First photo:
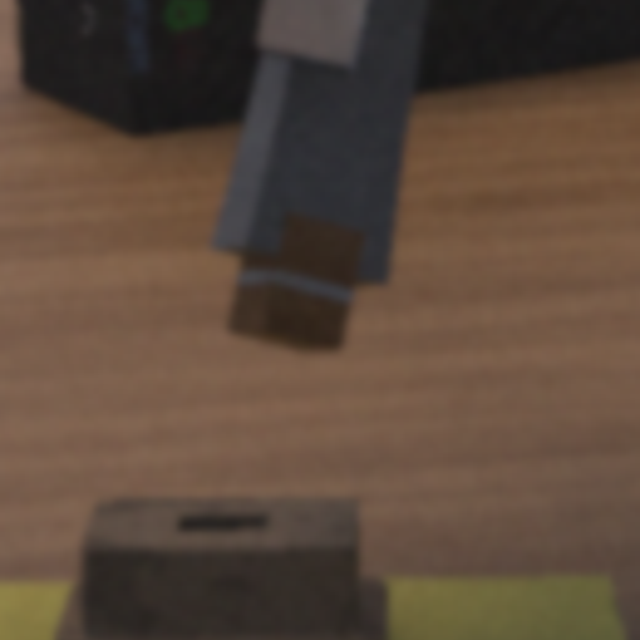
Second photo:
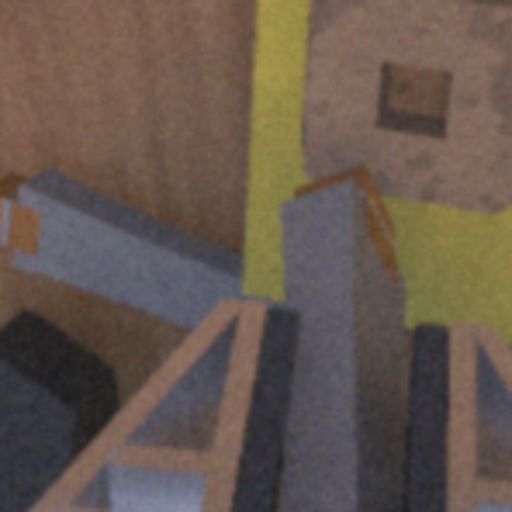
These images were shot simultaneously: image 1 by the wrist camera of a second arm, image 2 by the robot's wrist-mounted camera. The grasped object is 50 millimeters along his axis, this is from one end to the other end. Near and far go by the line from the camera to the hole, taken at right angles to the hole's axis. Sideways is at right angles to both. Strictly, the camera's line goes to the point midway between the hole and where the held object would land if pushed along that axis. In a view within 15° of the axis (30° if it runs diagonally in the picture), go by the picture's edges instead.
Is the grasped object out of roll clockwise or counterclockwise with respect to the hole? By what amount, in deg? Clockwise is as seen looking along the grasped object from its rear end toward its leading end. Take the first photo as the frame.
counterclockwise, 26°
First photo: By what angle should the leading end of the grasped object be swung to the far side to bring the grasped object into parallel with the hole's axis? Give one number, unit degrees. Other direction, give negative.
15
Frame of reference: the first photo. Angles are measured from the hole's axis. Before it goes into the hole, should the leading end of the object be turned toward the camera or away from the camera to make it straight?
away
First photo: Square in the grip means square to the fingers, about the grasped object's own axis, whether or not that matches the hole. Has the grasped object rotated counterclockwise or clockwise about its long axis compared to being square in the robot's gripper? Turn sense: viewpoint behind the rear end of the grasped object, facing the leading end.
counterclockwise
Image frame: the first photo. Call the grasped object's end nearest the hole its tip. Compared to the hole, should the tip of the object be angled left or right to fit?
Right.
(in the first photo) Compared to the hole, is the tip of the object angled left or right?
Left.
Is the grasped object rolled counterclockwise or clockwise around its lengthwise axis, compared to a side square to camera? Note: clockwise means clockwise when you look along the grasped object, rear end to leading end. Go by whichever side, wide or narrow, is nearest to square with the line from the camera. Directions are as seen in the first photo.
counterclockwise
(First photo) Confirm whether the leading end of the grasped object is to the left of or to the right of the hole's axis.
right
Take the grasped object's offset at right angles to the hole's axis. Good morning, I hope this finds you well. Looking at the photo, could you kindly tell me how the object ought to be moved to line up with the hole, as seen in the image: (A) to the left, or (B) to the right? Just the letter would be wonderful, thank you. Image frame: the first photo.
A
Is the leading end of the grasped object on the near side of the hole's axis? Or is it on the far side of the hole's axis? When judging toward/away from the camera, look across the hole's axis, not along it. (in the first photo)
near side
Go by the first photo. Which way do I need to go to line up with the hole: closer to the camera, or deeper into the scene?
Deeper into the scene.
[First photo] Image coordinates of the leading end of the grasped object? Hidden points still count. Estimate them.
(283, 342)
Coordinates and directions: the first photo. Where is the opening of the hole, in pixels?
(223, 522)
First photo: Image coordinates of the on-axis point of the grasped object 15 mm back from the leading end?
(327, 123)
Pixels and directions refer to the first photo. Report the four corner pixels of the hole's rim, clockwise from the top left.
(180, 514), (269, 513), (266, 530), (176, 531)
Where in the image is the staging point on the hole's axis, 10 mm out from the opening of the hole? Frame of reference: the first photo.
(219, 377)
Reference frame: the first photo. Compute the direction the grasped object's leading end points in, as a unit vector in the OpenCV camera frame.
[-0.20, 0.98, 0.02]
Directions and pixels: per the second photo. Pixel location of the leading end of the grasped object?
(344, 202)
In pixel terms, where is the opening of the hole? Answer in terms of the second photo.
(413, 100)
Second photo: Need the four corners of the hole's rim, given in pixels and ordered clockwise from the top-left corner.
(381, 60), (453, 72), (445, 139), (375, 128)
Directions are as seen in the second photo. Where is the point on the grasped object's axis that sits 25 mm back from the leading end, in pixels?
(347, 441)
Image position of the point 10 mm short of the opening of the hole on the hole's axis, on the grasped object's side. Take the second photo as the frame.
(389, 143)
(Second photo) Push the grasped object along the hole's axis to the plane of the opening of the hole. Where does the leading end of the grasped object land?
(379, 143)
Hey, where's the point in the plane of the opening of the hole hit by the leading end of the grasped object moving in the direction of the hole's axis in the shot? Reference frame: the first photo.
(287, 528)
